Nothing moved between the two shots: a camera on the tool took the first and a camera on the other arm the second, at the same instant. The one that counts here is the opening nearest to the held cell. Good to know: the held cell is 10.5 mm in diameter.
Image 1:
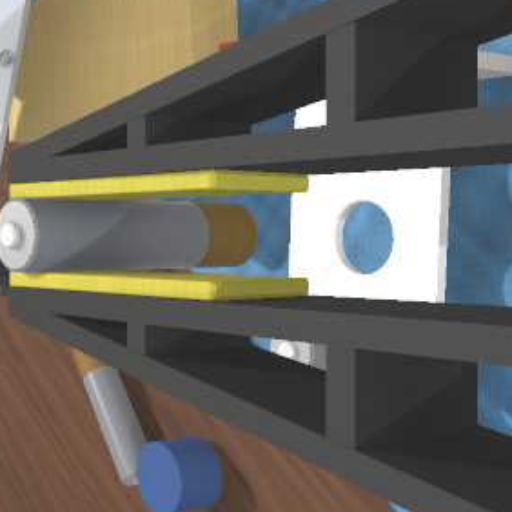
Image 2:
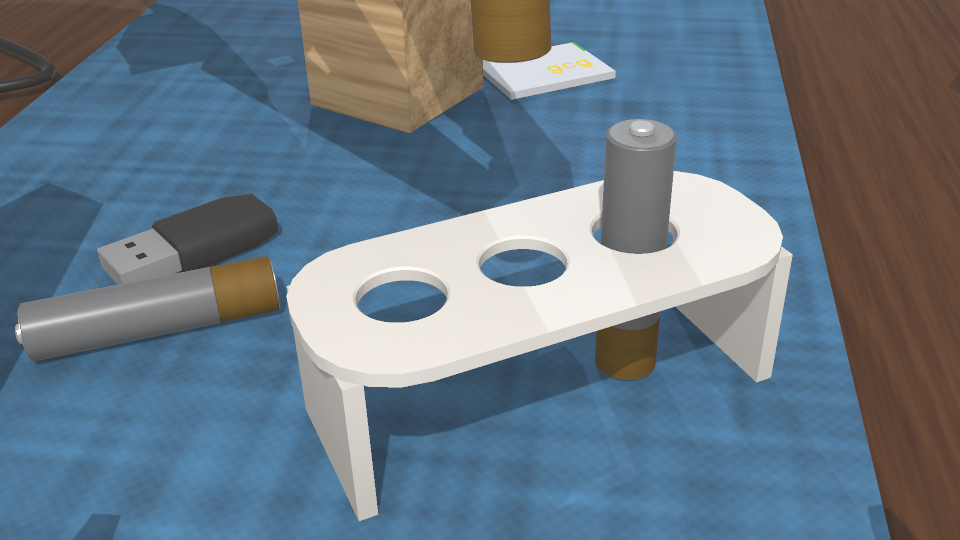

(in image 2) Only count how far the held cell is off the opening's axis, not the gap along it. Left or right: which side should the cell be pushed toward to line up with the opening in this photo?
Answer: right

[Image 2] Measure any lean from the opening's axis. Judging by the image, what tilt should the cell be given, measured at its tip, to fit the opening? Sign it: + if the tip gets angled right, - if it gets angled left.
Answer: -2°

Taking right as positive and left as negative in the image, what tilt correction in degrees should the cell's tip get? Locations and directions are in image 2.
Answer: -2°

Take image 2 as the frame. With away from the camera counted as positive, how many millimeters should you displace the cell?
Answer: -1.7 mm

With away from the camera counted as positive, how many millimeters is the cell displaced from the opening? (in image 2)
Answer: 1.7 mm

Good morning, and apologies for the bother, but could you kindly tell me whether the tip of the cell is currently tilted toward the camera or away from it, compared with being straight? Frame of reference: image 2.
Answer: Toward

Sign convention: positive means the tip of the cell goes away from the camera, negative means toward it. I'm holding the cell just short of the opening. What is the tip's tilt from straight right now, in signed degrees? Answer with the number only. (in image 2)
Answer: -5

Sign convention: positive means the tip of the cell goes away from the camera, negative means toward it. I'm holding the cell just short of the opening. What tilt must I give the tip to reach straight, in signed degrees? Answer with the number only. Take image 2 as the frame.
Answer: 5
